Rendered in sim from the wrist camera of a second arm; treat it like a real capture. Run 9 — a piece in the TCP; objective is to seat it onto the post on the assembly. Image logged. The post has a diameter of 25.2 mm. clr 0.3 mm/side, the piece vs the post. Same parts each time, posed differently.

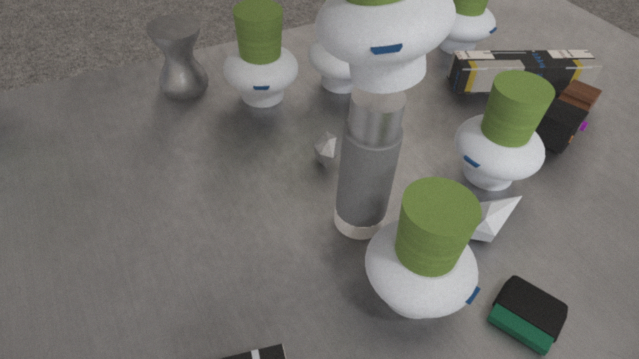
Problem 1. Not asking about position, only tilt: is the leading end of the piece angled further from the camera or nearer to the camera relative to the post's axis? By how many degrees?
0°

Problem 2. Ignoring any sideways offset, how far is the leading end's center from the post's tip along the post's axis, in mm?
14.9 mm

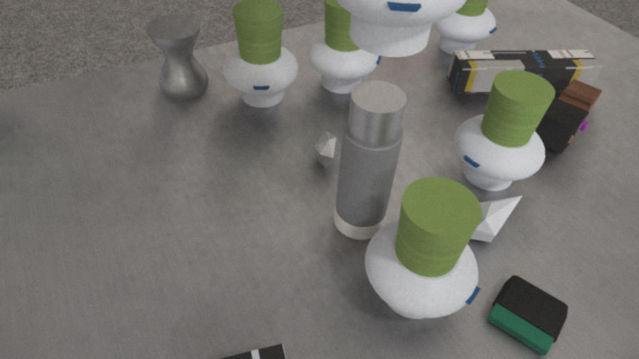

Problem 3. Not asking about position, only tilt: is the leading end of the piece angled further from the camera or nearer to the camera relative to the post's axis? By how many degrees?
0°

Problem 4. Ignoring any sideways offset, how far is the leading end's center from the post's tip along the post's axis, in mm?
29.5 mm

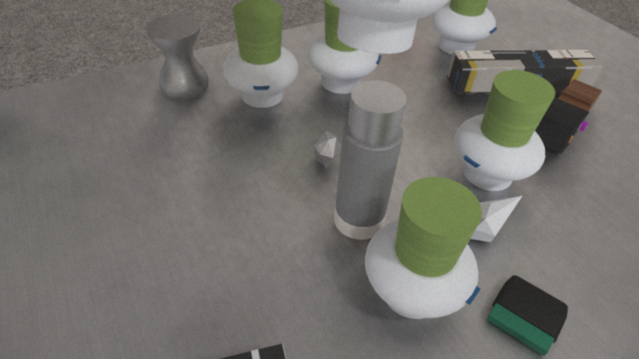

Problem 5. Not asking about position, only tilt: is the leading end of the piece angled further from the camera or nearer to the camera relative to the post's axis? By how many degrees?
9° nearer

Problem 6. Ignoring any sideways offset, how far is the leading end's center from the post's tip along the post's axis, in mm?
25.1 mm

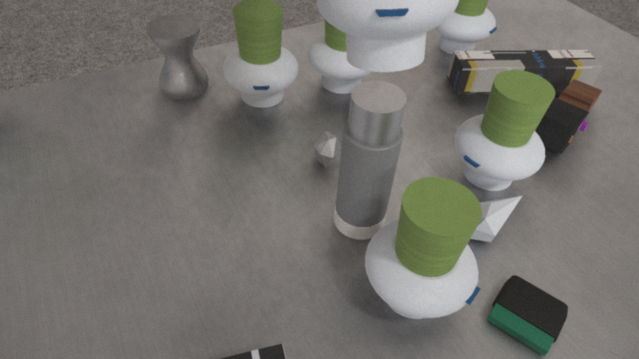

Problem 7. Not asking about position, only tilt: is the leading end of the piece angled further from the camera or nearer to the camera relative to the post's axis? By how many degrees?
10° nearer

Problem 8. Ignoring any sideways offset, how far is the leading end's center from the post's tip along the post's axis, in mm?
21.6 mm

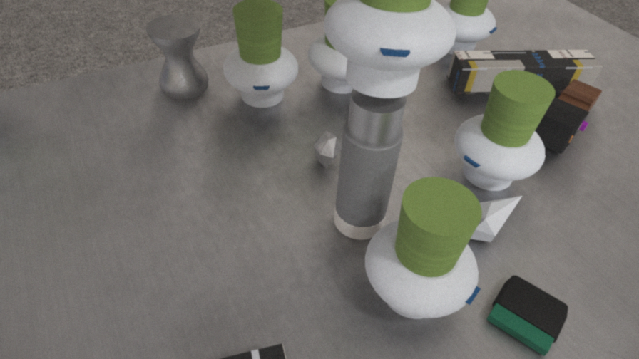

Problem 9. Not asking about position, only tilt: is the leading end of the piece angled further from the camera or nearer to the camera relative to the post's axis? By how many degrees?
6° nearer

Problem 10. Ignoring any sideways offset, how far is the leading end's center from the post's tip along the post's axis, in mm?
6.9 mm

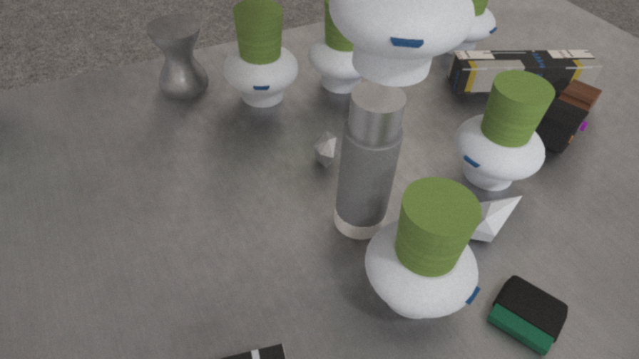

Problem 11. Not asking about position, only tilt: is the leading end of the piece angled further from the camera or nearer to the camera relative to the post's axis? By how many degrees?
0°

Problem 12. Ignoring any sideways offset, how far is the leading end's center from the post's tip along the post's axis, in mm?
20.8 mm

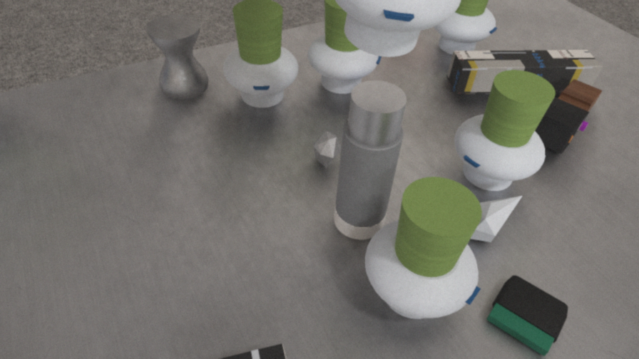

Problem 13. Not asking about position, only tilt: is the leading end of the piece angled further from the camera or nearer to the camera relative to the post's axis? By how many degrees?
4° further

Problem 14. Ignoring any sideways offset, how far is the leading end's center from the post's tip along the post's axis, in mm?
24.0 mm

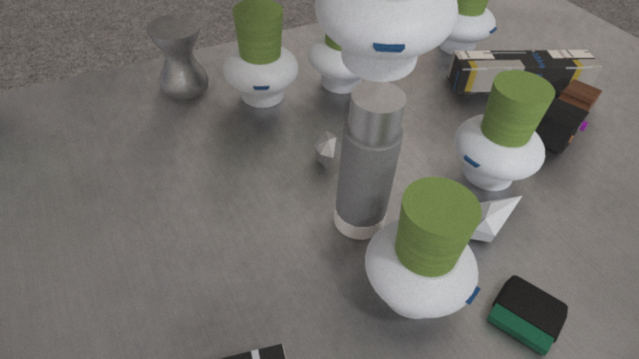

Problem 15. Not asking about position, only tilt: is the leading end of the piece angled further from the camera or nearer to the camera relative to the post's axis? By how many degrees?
8° further

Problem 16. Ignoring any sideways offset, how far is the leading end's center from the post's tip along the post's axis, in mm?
19.7 mm
